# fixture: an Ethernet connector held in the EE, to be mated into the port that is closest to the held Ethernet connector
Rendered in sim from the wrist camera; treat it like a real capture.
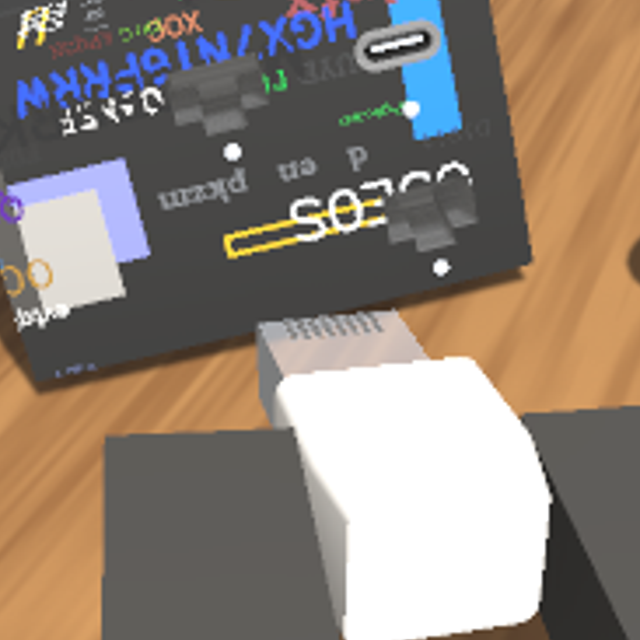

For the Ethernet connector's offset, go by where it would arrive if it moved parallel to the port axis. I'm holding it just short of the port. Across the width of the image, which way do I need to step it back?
To the left.

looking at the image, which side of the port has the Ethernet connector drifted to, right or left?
right

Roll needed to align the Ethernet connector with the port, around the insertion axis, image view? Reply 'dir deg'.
ccw 12

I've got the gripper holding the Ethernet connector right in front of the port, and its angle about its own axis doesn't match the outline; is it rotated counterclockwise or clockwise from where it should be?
It's rotated 12° clockwise from where it should be.

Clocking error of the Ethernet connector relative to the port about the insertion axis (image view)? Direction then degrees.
CW 12 deg

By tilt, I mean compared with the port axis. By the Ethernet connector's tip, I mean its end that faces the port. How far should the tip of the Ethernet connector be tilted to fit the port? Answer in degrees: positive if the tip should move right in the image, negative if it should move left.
+7°

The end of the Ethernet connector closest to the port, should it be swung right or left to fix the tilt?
It should be swung right.

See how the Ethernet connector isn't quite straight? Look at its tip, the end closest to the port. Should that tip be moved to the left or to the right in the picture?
Right

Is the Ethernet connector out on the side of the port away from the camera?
Yes

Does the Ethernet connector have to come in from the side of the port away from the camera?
Yes

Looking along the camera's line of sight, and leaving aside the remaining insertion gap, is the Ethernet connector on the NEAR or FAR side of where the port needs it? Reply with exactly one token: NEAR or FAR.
FAR
